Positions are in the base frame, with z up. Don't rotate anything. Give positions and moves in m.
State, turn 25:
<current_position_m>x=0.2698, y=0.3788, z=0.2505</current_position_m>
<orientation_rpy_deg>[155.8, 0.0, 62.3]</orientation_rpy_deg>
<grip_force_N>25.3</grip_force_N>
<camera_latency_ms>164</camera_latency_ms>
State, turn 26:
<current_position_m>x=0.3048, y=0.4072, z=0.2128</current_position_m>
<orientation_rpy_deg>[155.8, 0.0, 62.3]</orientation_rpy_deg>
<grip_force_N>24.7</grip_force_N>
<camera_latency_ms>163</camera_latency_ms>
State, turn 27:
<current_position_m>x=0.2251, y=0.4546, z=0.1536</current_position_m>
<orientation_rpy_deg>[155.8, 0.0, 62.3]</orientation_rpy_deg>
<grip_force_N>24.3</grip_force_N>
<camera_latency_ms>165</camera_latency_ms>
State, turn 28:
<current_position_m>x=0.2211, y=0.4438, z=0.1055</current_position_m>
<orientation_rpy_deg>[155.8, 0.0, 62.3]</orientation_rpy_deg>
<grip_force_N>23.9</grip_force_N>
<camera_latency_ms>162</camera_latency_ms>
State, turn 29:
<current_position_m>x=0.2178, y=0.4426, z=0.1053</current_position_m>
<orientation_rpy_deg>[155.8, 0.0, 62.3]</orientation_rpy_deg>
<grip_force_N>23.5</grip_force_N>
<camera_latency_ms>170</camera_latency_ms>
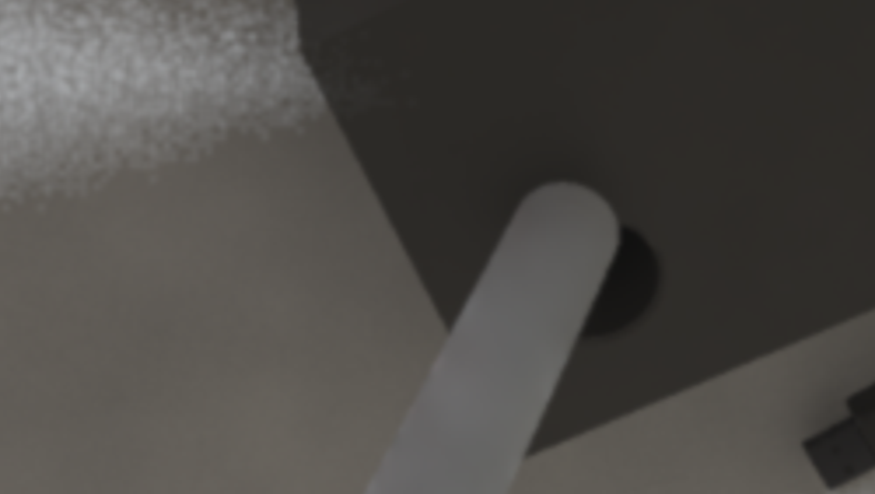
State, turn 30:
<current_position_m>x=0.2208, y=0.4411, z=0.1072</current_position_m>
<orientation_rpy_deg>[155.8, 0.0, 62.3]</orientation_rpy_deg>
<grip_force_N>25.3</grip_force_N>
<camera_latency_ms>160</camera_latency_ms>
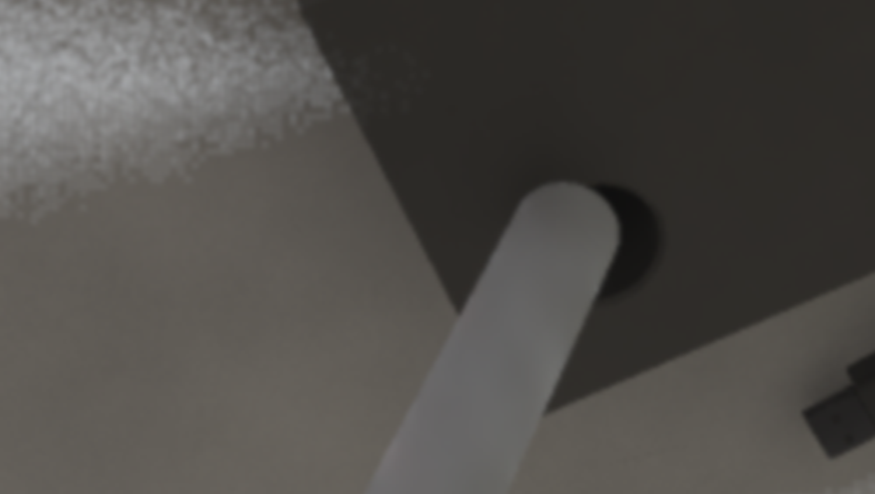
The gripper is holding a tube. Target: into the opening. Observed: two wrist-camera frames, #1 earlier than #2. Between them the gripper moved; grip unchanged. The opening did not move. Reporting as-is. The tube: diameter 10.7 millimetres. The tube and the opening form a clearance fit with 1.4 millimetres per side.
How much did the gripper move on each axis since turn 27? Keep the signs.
x=-0.0043, y=-0.0135, z=-0.0464

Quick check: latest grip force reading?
25.3 N

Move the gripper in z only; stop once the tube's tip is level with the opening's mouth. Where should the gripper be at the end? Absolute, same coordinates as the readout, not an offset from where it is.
x=0.2208, y=0.4411, z=0.1033

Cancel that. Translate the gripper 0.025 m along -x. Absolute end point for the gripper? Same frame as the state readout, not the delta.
x=0.1958, y=0.4411, z=0.1072
